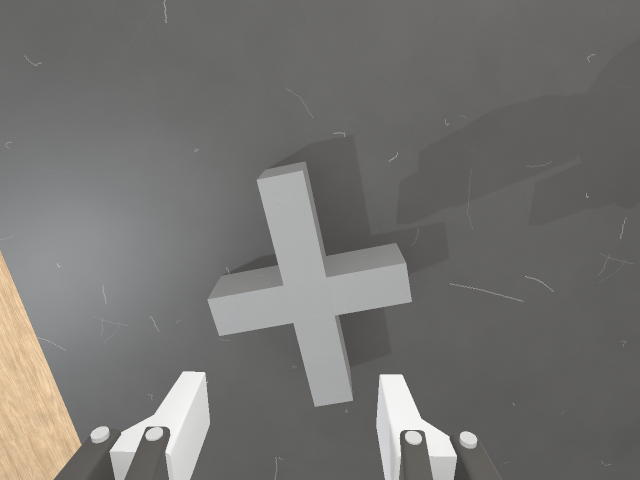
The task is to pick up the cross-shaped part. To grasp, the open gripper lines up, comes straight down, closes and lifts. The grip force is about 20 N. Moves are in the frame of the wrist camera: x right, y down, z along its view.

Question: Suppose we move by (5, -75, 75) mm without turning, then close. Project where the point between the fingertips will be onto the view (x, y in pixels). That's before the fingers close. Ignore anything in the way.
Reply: (311, 207)

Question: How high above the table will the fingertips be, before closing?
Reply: 11 mm

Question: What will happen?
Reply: It's held firmly, and lifts cleanly.

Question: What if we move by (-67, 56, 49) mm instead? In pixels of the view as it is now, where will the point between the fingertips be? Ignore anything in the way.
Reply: (159, 476)

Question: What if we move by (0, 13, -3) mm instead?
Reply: (292, 440)

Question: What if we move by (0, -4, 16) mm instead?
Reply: (295, 374)

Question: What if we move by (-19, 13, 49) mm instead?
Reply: (260, 387)
